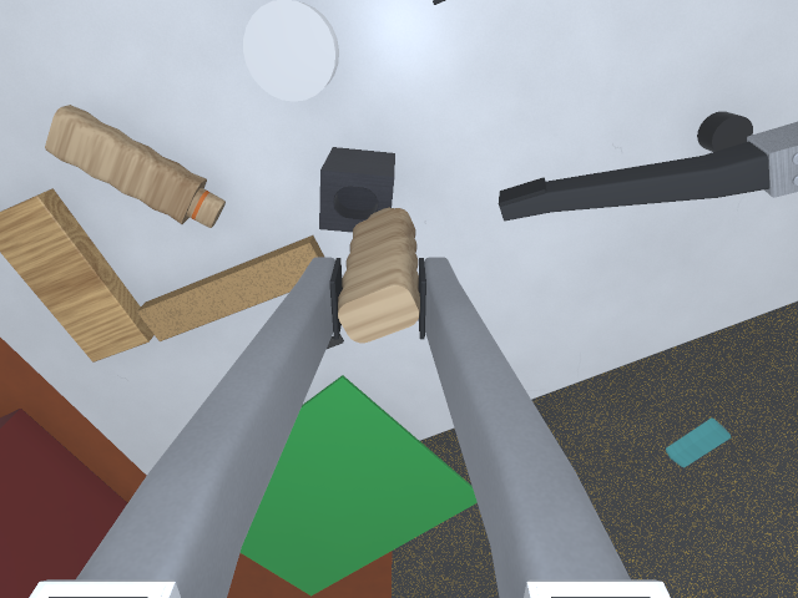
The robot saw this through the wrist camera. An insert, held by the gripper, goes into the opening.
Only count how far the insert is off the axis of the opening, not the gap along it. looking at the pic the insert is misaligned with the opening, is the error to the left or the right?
to the right

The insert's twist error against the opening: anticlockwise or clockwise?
The twist error is anticlockwise.

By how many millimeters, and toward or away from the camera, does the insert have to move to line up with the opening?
6 mm toward the camera.

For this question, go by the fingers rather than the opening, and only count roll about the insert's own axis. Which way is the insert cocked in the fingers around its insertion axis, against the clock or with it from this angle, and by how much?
Against the clock, 24°

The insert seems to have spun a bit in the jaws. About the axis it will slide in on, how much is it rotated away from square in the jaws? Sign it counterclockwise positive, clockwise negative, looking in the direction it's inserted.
24°

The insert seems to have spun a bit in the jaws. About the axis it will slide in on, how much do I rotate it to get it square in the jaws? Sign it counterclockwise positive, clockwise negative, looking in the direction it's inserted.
-24°
